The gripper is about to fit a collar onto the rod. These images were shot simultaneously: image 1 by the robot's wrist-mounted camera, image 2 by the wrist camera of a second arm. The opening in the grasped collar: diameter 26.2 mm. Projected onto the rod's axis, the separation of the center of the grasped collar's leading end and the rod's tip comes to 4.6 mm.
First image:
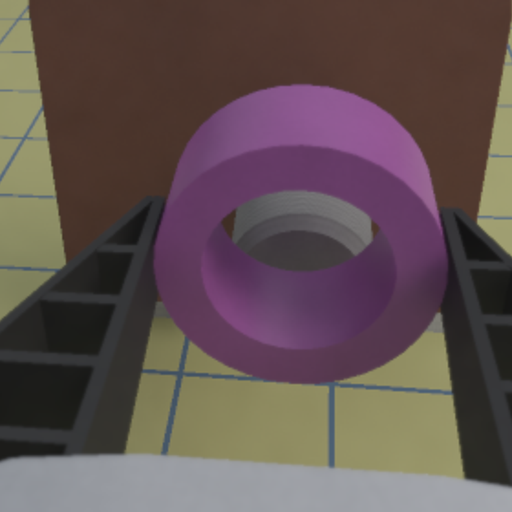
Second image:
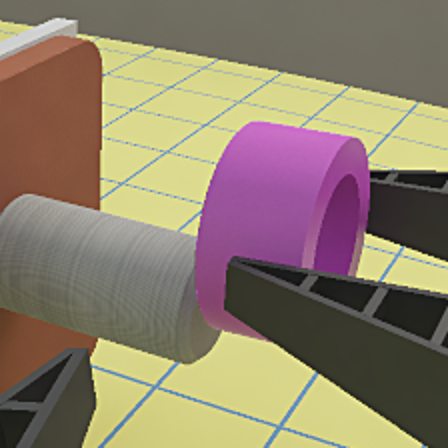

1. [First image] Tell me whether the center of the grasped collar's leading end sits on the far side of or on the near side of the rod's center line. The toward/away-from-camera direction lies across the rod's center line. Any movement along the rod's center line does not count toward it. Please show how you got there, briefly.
The first image: leading end at (300, 202), rod at (300, 280)
The second image: leading end at (240, 225), rod at (213, 306)
Let g be the gap along the axis, d the offset away from the first image's camera, and s the offset to the right in the first image
s ≈ -0.5 mm
In the first image it looks -12.0 mm out along the axis: 0.63 g + 0.77 d = -12.0
In the second image it looks 0.7 mm out along the axis: 0.94 g + 0.18 d + 0.28 s = 0.7
Solving: g = 4.6 mm, d = -19.3 mm
=> near side
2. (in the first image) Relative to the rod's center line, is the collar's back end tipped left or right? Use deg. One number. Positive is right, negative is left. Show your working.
Leading end at (300, 202)
10 mm back along its center line: (299, 238)
If it were straight, that would be at (298, 241)
The difference has a component of 0.0 px left
At about 6.98 px/mm, that's 0.0 / 6.98 = 0.0 mm
Its back end leans asin(0.0 / 10) = 0° that way
=> 0
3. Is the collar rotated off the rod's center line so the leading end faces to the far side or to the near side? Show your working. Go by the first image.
Leading end at (300, 202)
10 mm back along its center line: (299, 238)
If it were straight, that would be at (298, 241)
The difference has a component of 3.0 px to the near side
At about 5.57 px/mm, that's 3.0 / 5.57 = 0.5 mm
Its back end leans asin(0.5 / 10) = 3° that way, so its leading end points to the far side
=> far side
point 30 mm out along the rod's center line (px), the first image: (296, 415)
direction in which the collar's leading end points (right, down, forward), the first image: [0.12, -0.50, 0.86]
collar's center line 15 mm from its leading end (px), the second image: (316, 241)
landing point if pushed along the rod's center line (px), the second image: (217, 219)
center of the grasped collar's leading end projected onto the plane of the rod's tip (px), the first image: (300, 185)
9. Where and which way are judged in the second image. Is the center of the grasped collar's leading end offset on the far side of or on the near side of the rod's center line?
near side
